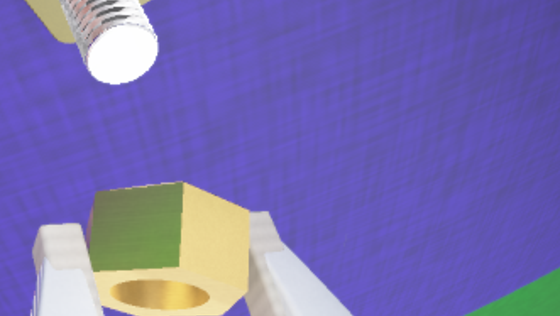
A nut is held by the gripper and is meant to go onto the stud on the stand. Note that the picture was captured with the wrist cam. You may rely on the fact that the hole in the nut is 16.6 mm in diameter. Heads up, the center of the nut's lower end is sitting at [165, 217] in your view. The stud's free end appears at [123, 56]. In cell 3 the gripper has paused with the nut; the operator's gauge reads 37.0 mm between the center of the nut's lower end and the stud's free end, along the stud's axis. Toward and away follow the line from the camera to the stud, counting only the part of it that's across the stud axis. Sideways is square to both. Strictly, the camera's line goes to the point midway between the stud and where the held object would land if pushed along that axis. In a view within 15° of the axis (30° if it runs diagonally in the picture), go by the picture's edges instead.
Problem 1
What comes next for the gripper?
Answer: Swing the nut's rear end 22 degrees right and 7 degrees to the near side, pivoting on its leading end. Move the nut 3.8 mm right and 2.1 mm to the near side. Then guide it straight on.
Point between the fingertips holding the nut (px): [155, 230]
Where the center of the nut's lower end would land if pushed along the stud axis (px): [108, 70]
